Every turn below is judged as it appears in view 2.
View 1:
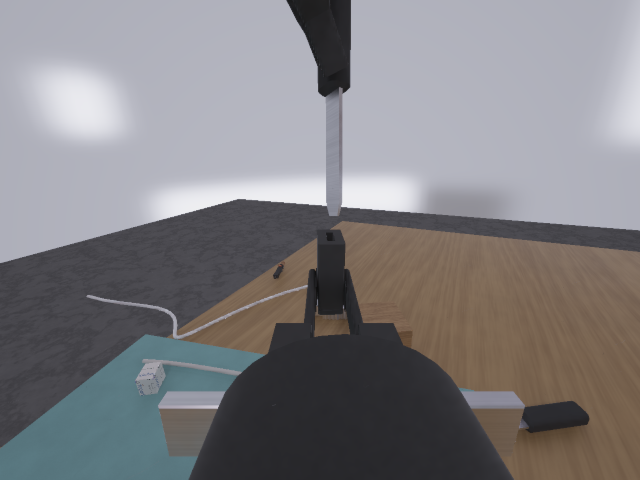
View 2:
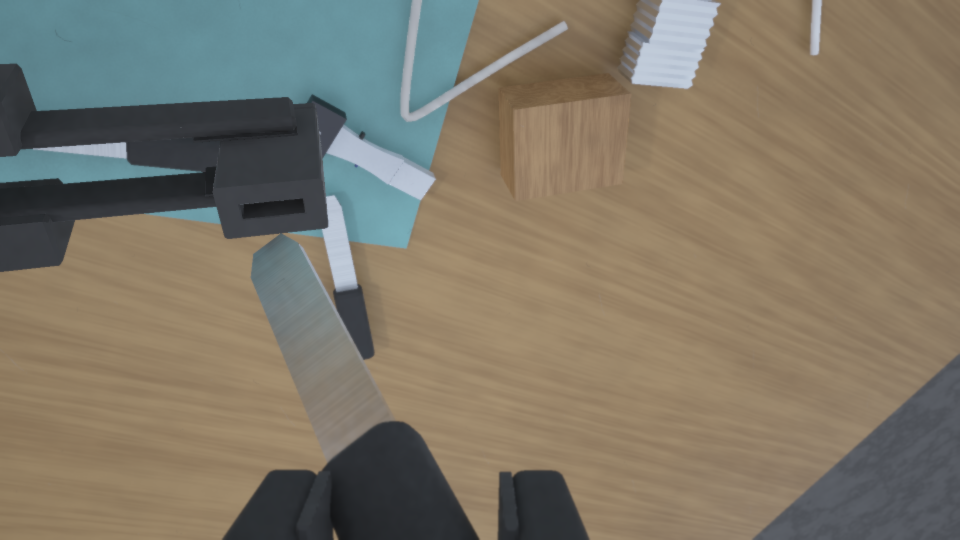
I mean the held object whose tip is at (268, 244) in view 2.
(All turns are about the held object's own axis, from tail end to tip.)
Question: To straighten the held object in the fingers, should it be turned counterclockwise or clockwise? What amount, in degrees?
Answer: clockwise, 27.7°
